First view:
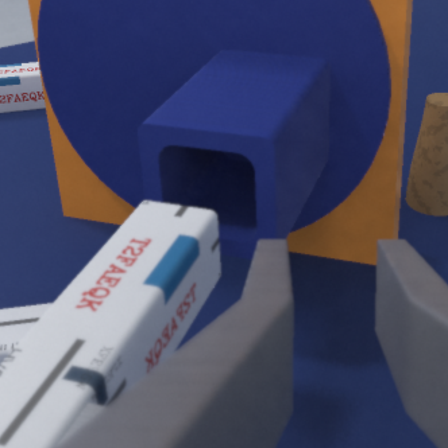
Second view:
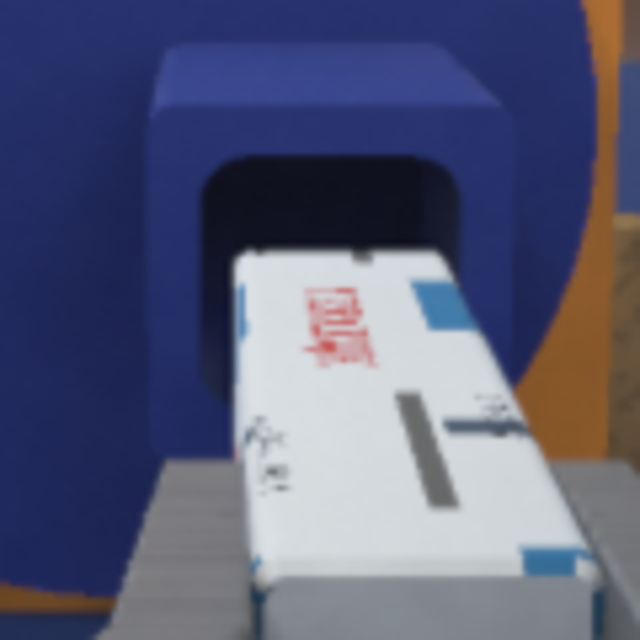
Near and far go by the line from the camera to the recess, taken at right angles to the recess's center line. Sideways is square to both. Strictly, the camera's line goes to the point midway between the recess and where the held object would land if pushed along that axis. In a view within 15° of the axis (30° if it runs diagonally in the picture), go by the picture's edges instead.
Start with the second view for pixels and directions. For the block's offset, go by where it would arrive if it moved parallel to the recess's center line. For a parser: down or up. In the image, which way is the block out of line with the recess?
down
